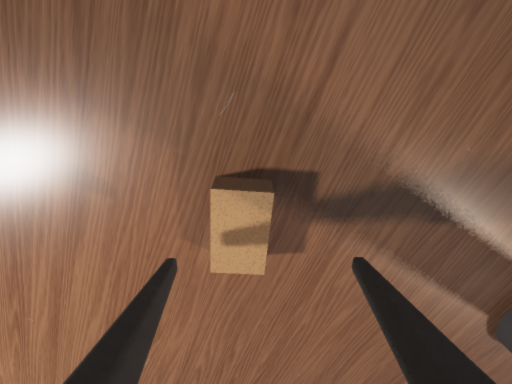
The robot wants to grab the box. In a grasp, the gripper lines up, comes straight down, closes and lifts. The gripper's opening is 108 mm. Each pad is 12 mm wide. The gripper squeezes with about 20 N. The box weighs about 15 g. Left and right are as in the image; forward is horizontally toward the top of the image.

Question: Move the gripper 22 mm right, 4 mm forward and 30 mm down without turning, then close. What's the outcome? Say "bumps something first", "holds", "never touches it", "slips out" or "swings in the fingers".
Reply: bumps something first
